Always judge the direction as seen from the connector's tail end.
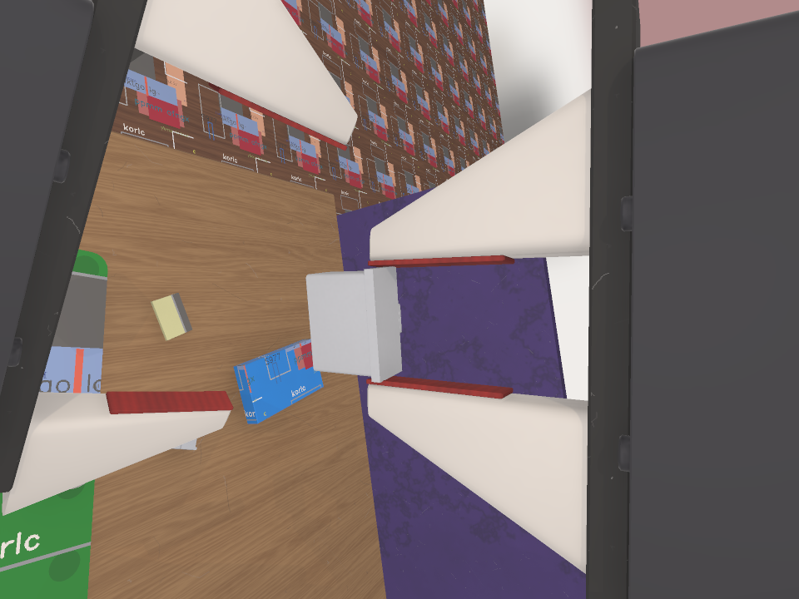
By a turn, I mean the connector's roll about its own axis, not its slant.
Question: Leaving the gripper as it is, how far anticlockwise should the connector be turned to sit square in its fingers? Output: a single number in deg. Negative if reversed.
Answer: -8

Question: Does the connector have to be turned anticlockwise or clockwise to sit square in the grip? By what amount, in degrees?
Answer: Clockwise, 8°
